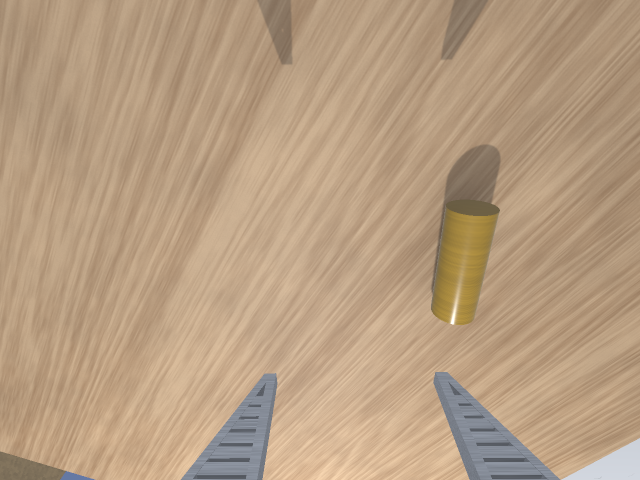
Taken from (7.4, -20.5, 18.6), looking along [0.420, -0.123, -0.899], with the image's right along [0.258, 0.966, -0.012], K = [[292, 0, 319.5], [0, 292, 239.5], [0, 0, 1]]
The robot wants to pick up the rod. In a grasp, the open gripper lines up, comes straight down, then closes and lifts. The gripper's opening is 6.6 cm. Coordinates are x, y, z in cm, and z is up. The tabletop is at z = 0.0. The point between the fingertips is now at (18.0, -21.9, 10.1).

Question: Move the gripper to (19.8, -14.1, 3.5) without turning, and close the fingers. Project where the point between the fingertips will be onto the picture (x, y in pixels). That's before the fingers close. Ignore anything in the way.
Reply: (474, 284)

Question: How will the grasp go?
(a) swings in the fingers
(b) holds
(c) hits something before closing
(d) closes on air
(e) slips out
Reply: d
